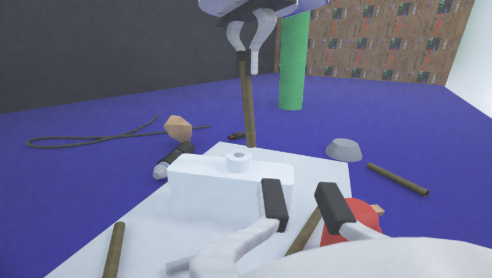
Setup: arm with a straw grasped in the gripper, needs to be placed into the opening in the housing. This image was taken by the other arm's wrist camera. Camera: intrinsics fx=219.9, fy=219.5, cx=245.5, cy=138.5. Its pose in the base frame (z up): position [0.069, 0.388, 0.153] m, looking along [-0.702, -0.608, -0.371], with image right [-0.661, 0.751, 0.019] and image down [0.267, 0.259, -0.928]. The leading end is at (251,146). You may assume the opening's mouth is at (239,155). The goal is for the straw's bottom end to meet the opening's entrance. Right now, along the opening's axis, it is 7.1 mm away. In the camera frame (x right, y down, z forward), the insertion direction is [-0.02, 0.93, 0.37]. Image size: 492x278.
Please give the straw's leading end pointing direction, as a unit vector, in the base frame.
[0.00, 0.14, -0.99]
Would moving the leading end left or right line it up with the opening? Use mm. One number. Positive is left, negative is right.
11
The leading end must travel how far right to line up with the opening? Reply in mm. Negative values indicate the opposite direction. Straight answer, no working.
-11
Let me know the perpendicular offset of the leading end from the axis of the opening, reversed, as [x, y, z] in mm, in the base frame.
[10.7, -5.8, 0.0]
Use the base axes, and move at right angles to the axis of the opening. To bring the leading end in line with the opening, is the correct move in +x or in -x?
+x
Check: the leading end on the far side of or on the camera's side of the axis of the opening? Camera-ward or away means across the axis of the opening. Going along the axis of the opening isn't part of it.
Far side
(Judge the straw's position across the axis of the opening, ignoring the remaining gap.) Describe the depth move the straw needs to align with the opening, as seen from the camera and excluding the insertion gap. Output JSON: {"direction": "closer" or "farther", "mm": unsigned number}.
{"direction": "closer", "mm": 4}
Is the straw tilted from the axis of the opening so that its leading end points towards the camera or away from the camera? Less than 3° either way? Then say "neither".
Towards
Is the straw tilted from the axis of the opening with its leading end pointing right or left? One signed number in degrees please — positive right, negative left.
6
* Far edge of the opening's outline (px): (239,152)
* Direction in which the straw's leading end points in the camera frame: [0.09, 0.96, 0.28]
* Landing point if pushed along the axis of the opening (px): (251,153)
